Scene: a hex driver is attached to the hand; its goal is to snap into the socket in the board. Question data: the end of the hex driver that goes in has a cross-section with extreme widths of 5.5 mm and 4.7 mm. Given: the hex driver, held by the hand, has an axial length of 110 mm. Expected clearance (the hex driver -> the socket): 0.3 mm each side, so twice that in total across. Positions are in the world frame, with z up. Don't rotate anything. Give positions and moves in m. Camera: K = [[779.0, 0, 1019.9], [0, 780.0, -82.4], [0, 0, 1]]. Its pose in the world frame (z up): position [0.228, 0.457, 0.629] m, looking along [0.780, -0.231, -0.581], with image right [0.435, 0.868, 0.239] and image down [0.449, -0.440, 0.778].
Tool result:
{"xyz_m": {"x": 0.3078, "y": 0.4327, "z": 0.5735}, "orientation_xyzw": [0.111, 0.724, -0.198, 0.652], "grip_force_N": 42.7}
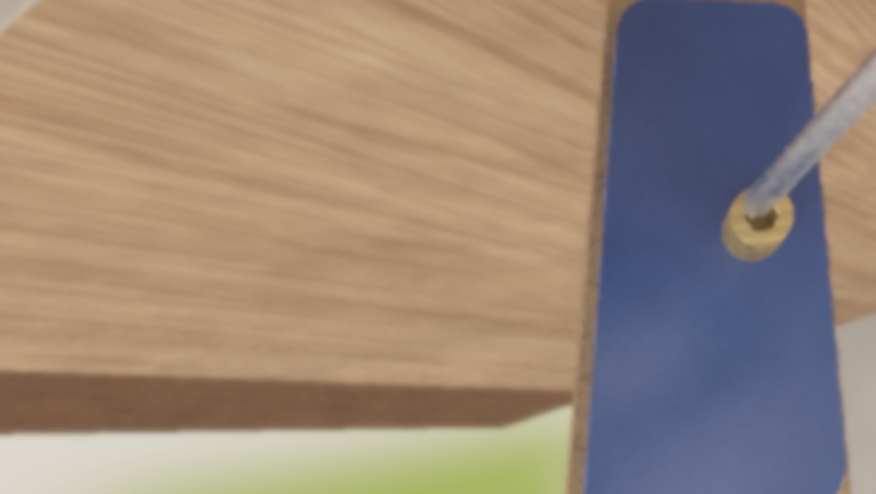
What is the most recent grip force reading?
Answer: 42.7 N

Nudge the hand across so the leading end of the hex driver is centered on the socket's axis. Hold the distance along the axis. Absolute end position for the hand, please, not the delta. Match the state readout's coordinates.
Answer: {"x": 0.3090, "y": 0.4336, "z": 0.5752}
